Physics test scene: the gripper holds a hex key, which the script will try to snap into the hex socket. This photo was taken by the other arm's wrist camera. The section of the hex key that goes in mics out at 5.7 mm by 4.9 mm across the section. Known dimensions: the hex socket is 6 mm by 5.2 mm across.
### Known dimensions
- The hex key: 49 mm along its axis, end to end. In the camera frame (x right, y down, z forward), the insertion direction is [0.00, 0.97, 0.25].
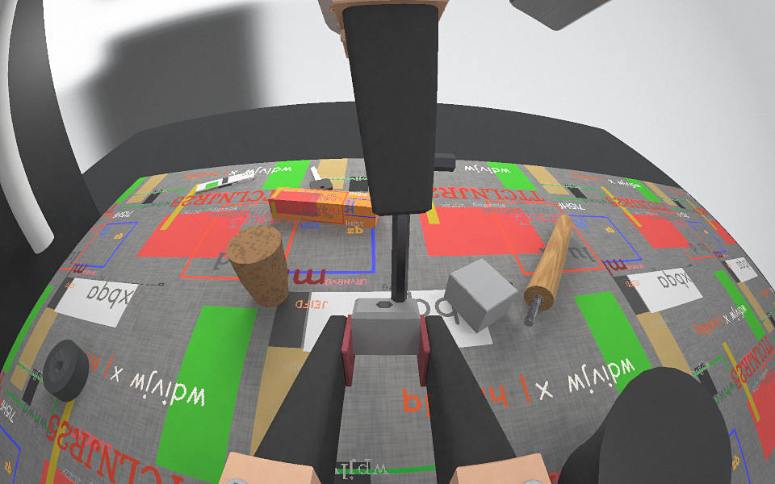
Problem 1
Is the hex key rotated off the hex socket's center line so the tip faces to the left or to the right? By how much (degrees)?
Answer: Left, 0.7 deg

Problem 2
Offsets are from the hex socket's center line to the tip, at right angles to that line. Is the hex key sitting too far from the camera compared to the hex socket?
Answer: Yes

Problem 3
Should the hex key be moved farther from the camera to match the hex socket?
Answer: No

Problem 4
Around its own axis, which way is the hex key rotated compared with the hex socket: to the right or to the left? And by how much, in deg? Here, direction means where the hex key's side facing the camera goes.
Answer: Unclear from this view: somewhere between 1.0 deg right and 30.0 deg right. A closer look or another angle would help.

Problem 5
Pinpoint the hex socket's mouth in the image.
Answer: (384, 304)

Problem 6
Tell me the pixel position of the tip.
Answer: (399, 299)

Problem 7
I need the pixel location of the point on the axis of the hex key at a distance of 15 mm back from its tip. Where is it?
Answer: (400, 259)

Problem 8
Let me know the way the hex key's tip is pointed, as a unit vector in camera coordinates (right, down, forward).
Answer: [-0.01, 0.96, 0.29]

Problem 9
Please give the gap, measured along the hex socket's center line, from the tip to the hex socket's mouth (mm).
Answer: 0.2 mm

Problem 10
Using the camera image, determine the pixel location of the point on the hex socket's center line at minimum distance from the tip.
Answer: (384, 303)

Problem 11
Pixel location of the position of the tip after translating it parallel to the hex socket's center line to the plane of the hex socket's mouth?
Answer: (399, 300)
